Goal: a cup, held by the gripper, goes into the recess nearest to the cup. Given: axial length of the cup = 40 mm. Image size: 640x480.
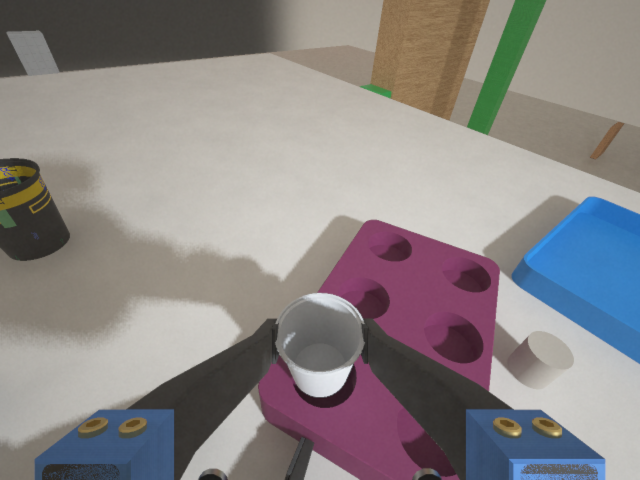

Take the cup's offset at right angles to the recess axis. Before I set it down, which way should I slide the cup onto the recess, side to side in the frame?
Right

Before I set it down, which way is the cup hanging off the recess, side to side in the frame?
Left

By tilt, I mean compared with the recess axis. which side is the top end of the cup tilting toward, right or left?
left

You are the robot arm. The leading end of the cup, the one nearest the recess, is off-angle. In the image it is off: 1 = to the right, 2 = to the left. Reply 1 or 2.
1

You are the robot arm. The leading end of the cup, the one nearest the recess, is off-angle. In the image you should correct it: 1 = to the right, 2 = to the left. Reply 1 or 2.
2

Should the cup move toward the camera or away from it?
toward

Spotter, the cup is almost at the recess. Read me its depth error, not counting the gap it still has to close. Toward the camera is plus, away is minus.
-1.6 mm

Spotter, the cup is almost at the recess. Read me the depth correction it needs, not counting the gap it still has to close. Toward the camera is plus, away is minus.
+1.6 mm
